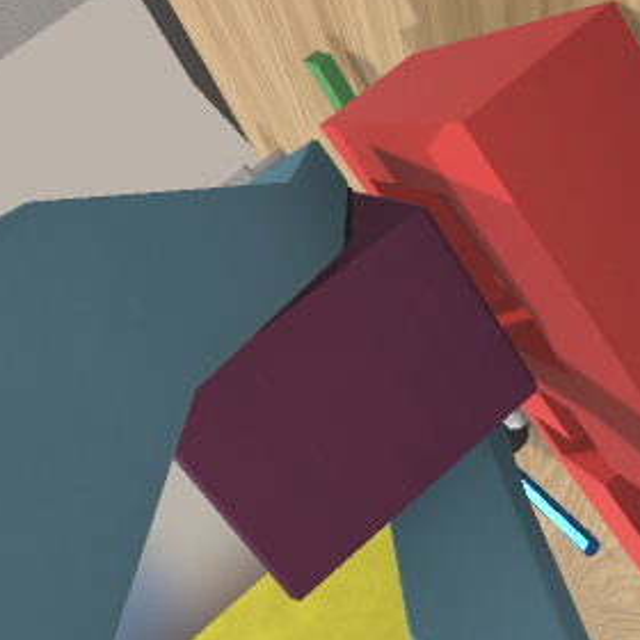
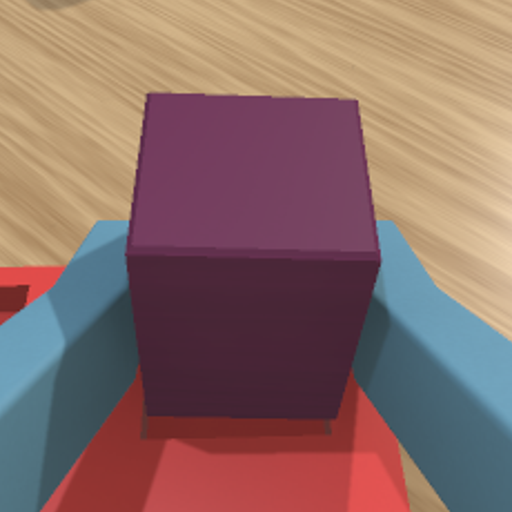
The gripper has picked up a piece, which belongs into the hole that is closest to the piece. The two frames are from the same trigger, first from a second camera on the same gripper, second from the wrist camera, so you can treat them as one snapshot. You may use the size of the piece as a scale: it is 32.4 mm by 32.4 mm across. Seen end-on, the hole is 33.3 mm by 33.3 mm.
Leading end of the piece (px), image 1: (435, 277)
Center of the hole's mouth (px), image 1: (461, 269)
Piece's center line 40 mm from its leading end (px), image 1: (224, 447)
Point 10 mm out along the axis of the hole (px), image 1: (412, 310)
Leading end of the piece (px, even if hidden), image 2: (242, 342)
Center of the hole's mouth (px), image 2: (234, 358)
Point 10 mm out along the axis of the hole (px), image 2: (233, 326)
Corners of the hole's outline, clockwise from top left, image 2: (150, 292), (314, 289), (331, 435), (140, 439)
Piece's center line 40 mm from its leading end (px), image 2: (252, 184)
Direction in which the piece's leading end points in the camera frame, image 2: [-0.04, 0.62, 0.79]
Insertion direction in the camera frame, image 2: [0.00, 0.65, 0.76]
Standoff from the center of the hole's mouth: 3.9 mm
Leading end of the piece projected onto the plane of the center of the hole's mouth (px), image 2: (242, 354)
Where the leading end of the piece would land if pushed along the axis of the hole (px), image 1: (453, 261)
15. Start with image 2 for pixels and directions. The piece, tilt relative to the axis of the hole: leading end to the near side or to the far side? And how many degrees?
Far side, 2°
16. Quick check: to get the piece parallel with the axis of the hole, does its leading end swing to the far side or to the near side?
Near side
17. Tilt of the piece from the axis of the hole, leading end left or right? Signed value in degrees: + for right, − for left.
-2
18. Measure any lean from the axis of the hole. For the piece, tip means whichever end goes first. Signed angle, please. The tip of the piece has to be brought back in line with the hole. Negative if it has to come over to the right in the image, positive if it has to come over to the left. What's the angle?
-2°
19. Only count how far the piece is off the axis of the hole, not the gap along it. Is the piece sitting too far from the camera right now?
Yes
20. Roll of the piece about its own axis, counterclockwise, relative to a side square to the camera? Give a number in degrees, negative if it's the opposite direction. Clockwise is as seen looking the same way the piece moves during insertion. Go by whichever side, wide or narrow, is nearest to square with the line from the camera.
+3
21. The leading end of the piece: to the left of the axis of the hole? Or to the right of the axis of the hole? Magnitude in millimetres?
Right, 1.5 mm
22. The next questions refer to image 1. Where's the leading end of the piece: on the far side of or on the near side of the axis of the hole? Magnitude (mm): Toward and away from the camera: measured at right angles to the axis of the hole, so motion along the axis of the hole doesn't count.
Far side, 0.3 mm
